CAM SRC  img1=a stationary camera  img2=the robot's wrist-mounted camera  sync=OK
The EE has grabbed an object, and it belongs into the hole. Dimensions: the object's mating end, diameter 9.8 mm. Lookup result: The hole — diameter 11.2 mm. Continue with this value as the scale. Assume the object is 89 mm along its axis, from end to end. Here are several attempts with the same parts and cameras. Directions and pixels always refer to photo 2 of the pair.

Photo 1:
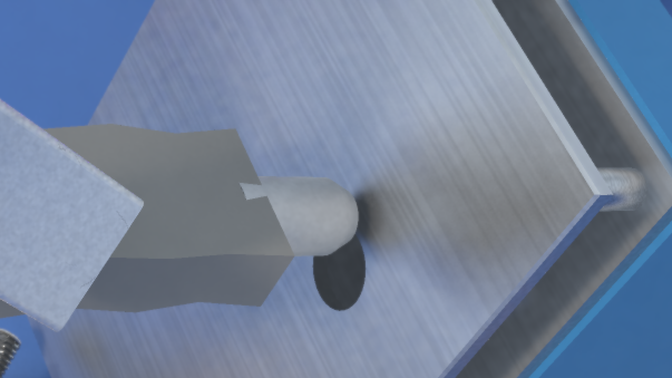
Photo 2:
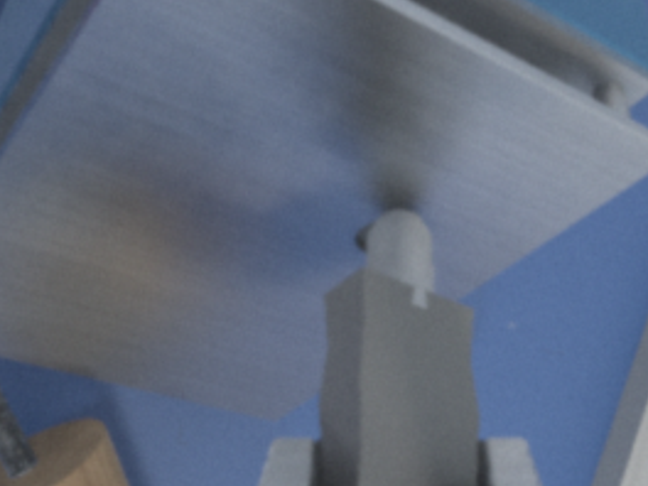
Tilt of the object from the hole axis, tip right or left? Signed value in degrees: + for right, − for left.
2

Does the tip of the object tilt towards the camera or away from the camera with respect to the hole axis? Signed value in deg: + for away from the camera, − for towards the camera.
0
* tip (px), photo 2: (399, 222)

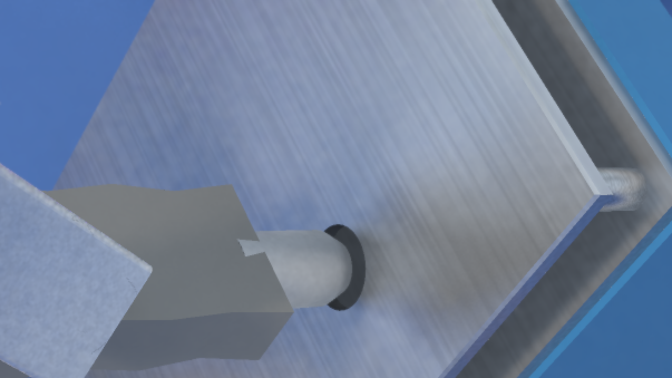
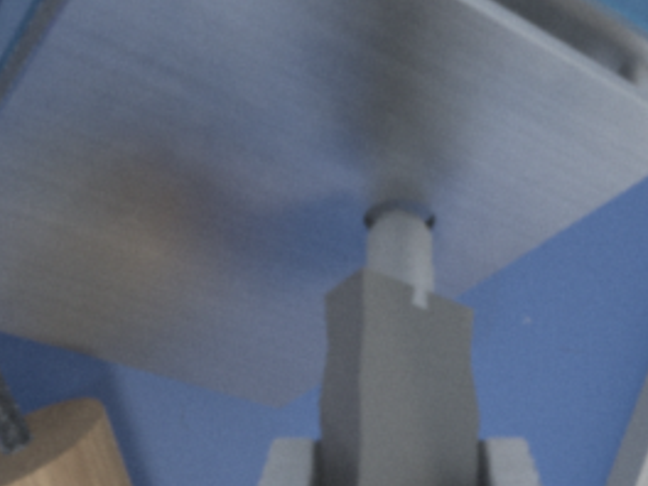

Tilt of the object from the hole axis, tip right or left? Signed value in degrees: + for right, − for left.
0

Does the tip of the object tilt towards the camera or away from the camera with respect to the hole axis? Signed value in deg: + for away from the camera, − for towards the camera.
0
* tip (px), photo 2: (399, 222)
